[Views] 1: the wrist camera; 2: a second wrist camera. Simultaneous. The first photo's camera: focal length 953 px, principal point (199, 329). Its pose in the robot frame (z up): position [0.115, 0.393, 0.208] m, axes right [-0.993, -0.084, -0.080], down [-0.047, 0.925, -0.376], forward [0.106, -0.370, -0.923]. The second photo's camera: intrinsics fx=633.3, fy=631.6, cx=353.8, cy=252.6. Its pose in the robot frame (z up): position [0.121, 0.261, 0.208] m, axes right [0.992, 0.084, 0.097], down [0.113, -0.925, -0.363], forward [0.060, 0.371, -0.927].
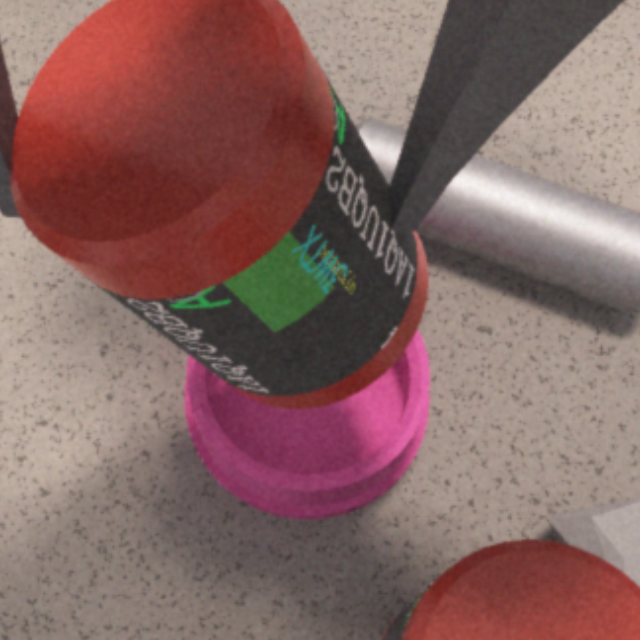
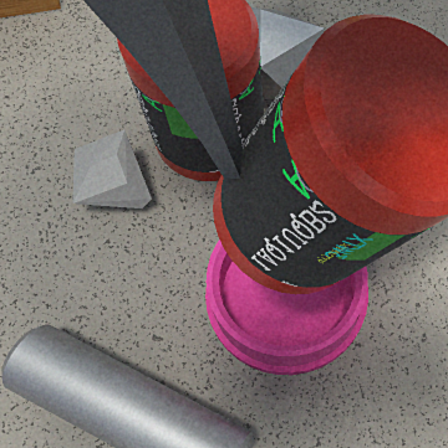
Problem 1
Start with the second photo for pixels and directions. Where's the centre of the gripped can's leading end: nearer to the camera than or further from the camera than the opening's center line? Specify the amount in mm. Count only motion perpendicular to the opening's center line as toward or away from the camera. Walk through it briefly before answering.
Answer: The second photo: leading end at (288, 219), opening at (288, 277)
The first photo: leading end at (312, 298), opening at (306, 371)
Let g be the gap along the axis, d the offset away from the second photo's camera, and s the offset to the right in the second photo
s ≈ 0.1 mm
In the second photo it looks 14.6 mm out along the axis: 0.33 g + 0.94 d = 14.6
In the first photo it looks 12.3 mm out along the axis: 0.34 g - 0.93 d - 0.14 s = 12.3
Solving: g = 40.1 mm, d = 1.4 mm
Answer: Further, 1.4 mm

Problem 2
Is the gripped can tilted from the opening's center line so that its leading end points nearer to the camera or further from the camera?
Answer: Further

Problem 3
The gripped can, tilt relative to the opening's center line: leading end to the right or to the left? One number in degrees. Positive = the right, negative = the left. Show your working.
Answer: Leading end at (288, 219)
50 mm back along its center line: (387, 129)
If it were straight, that would be at (288, 106)
The difference has a component of 99.7 px to the right
At about 5.39 px/mm, that's 99.7 / 5.39 = 18.5 mm
Its rear end leans asin(18.5 / 50) = 22° that way, so its leading end points to the left
Answer: -22

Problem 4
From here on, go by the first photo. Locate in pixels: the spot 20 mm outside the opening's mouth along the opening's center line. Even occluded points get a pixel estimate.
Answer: (309, 335)

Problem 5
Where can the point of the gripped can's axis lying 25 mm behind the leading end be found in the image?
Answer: (253, 232)

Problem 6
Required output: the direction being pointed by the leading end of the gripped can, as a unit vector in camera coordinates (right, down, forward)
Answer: [0.44, 0.36, 0.82]

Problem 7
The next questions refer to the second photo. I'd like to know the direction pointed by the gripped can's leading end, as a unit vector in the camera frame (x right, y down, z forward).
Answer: [-0.46, 0.30, 0.84]

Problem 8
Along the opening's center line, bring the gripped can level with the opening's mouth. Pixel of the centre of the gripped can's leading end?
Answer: (288, 272)

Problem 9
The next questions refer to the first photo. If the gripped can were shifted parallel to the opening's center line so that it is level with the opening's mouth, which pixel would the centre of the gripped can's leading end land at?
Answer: (306, 377)
